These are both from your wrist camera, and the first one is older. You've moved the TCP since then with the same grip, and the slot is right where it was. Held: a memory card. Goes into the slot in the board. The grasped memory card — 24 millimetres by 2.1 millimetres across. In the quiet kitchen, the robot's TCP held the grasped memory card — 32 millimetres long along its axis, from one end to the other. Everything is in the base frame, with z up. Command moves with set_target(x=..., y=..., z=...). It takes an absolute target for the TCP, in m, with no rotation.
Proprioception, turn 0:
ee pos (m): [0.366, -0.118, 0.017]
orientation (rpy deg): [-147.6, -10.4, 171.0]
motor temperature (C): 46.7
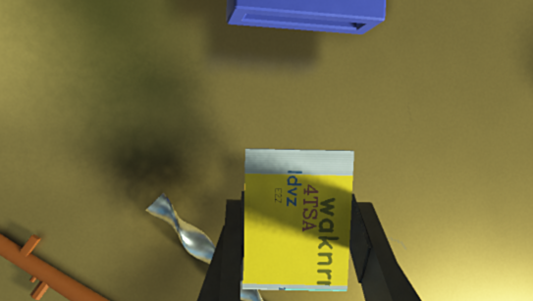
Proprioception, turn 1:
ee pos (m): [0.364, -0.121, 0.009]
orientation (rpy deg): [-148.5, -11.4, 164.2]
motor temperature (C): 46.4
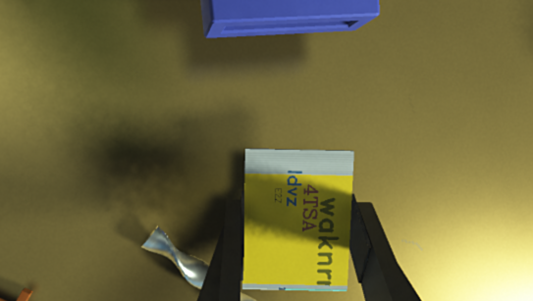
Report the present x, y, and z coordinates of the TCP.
[0.364, -0.121, 0.009]
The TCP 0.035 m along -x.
set_target(x=0.329, y=-0.121, z=0.009)
